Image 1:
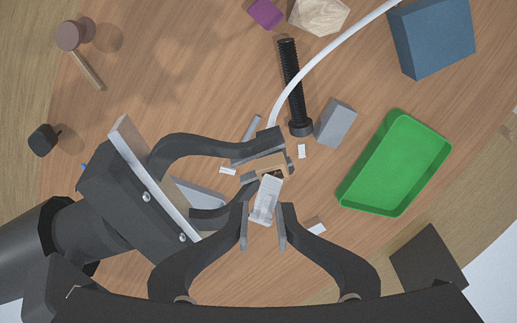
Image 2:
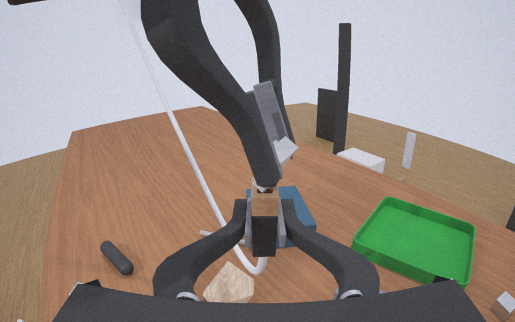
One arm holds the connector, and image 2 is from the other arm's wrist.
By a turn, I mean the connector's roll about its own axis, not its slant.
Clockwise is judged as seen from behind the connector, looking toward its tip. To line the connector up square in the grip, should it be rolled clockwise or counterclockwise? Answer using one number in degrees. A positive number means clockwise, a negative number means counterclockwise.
-13
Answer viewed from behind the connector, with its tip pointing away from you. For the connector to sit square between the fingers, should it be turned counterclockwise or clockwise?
counterclockwise
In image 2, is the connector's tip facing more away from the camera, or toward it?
away
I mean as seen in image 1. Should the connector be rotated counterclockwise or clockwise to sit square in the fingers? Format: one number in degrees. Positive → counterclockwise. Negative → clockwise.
13
